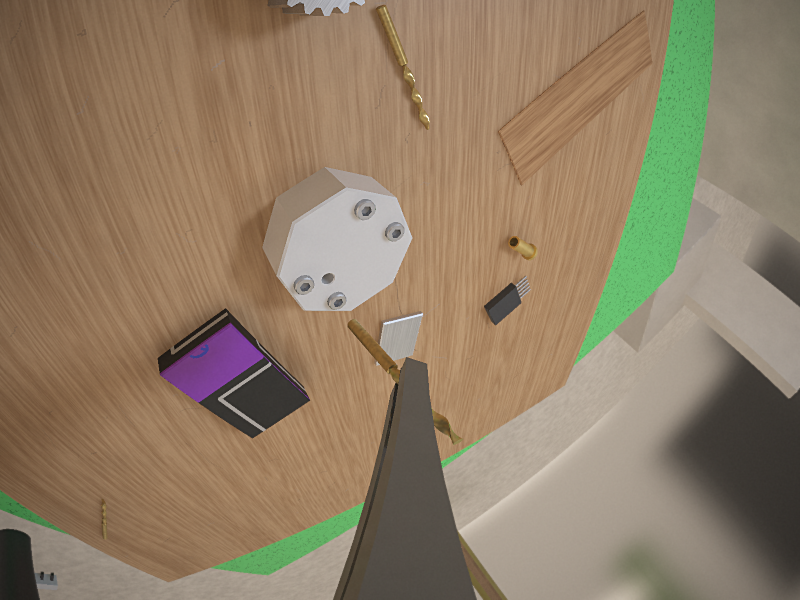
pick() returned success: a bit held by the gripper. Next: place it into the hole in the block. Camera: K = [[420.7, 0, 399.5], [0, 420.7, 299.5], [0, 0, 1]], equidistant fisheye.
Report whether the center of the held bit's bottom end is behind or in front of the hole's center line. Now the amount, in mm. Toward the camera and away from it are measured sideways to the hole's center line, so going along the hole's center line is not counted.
2.4 mm in front

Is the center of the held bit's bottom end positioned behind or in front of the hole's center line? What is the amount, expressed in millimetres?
2.4 mm in front
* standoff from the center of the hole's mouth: 24.8 mm
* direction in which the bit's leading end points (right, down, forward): [-0.57, -0.53, 0.63]
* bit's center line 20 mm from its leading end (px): x=389, y=365

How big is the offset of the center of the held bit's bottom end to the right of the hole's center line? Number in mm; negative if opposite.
-1.5

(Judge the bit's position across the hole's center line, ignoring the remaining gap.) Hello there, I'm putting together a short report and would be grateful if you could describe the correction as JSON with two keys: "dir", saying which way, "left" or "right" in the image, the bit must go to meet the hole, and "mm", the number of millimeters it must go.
{"dir": "right", "mm": 1.5}
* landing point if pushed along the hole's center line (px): x=321, y=277
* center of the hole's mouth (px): x=328, y=279

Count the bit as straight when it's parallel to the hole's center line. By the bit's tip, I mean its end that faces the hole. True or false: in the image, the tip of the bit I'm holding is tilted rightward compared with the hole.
False

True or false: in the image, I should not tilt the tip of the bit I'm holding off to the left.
True
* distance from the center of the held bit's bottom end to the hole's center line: 2.8 mm
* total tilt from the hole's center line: 5°
